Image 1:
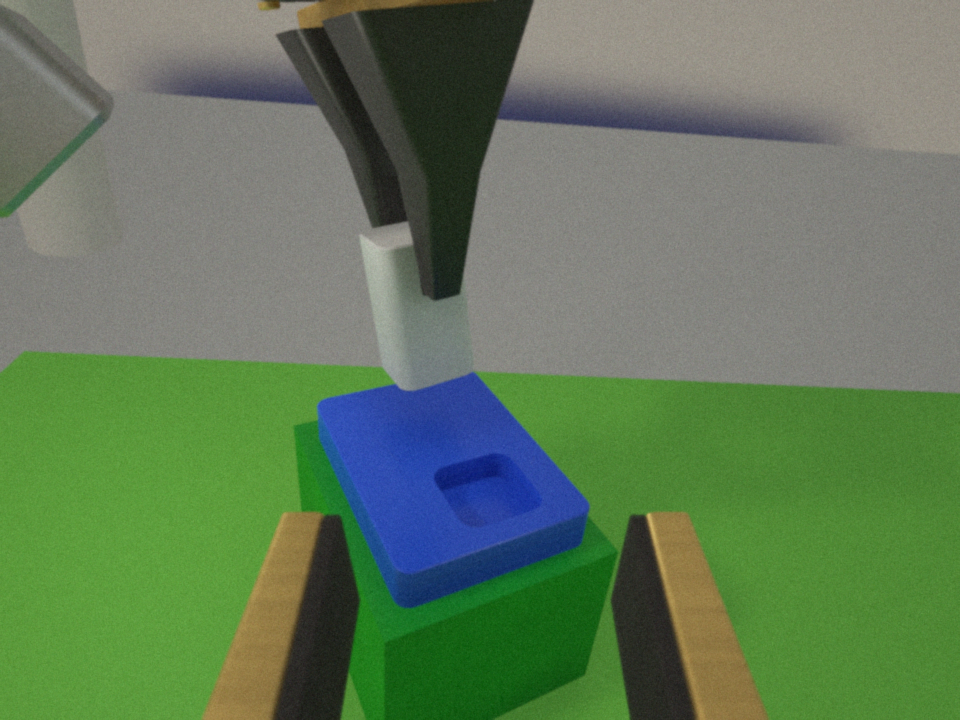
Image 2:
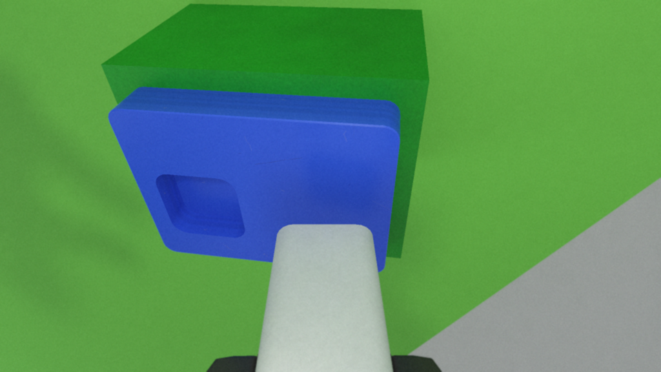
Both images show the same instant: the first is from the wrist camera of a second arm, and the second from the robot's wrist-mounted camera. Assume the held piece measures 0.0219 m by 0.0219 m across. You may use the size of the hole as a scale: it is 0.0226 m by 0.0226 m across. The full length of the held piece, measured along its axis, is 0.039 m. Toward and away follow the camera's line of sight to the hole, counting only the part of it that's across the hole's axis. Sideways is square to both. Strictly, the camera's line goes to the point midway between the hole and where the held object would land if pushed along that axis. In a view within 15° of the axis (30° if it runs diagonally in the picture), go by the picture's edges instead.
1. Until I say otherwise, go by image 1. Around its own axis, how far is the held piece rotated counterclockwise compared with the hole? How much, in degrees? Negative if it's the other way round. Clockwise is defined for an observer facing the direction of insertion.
-1
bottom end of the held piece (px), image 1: (427, 368)
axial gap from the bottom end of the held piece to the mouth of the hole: 13.8 mm
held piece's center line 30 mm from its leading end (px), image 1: (413, 266)
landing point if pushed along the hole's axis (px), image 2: (332, 217)
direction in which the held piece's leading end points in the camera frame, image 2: [-0.01, -0.56, 0.83]
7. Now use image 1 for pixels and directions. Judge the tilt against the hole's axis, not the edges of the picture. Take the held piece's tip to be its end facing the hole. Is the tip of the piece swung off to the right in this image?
Yes.
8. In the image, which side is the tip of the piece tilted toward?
Right
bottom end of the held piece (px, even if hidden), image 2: (324, 258)
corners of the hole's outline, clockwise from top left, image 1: (428, 471), (504, 449), (548, 504), (466, 532)
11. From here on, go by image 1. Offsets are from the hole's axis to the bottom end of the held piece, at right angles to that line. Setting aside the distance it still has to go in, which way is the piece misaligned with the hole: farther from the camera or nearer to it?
Farther
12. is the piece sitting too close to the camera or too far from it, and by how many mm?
too far from the camera, 32.3 mm
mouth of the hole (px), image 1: (487, 487)
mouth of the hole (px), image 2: (201, 207)
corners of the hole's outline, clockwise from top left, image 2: (151, 172), (233, 179), (247, 239), (175, 231)
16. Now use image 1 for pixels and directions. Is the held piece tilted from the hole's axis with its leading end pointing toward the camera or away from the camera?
toward
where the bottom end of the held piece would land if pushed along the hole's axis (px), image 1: (426, 407)
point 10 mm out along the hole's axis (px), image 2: (186, 234)
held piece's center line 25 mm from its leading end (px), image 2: (324, 355)
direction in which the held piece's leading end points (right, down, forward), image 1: [0.09, 0.89, 0.44]
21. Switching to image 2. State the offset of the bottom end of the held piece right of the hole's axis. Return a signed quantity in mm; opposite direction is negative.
33.9
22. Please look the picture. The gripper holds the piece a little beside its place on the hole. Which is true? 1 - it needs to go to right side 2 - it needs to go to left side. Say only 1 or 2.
2
